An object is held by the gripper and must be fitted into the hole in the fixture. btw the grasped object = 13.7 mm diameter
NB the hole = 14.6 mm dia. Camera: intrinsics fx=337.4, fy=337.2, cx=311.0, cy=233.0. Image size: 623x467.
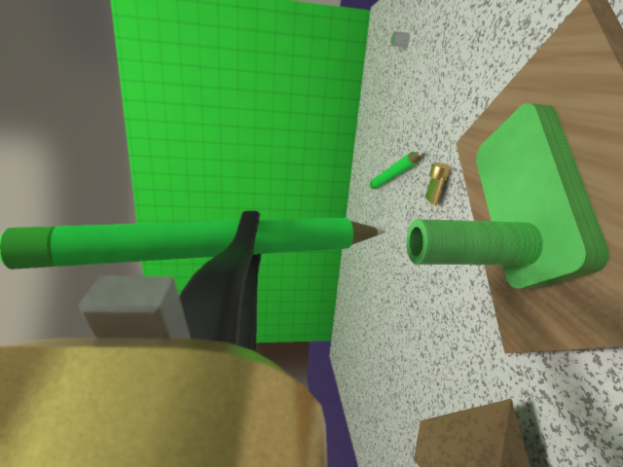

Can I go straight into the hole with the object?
No. Swing the object's back end 4° up in the image and 10° away from the camera, pivoting on its leading end. Move the object 5 mm down in the image and 8 mm away from the camera. Then guide it straight in.

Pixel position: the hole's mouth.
(416,241)

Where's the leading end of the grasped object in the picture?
(384,231)

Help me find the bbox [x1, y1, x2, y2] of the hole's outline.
[409, 226, 423, 256]

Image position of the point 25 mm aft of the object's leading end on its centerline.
(334,233)

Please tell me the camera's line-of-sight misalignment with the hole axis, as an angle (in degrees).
64

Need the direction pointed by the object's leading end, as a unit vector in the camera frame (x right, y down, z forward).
[0.95, -0.04, 0.32]

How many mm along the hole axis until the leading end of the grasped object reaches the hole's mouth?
19 mm

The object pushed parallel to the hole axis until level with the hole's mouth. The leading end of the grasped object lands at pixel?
(423,232)

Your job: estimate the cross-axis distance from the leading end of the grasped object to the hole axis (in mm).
9
